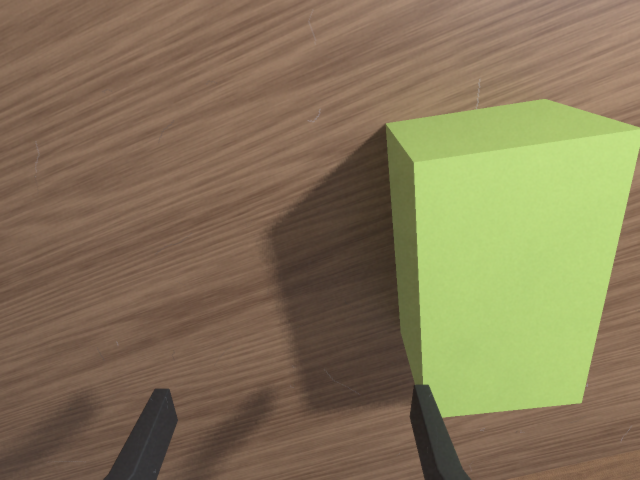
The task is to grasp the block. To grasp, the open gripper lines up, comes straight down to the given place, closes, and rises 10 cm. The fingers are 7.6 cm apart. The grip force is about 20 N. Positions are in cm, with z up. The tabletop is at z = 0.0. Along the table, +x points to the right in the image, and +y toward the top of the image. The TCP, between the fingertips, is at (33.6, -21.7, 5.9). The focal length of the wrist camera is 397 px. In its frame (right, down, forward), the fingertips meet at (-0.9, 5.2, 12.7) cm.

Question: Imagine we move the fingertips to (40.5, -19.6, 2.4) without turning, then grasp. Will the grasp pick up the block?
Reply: Yes.

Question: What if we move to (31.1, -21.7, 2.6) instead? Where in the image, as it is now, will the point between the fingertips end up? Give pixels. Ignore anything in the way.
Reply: (234, 333)

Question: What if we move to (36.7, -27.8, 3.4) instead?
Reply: (369, 450)

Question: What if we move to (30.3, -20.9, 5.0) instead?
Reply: (191, 363)

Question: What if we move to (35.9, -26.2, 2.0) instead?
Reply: (349, 399)
